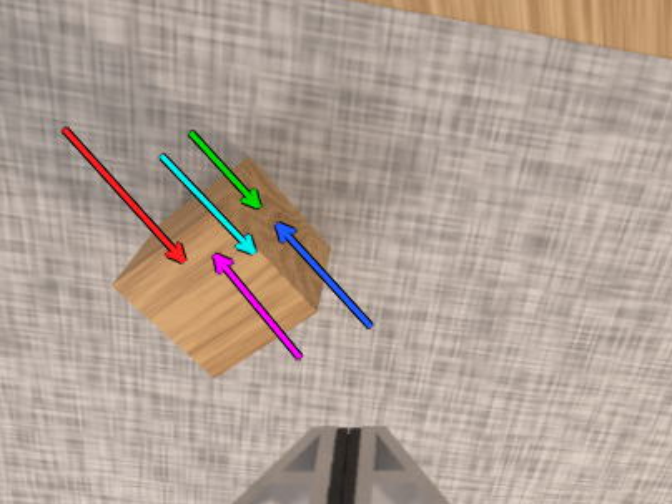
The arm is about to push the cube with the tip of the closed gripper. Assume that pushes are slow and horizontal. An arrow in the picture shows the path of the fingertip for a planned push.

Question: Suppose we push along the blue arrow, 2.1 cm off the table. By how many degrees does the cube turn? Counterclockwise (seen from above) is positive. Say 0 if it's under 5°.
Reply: 41
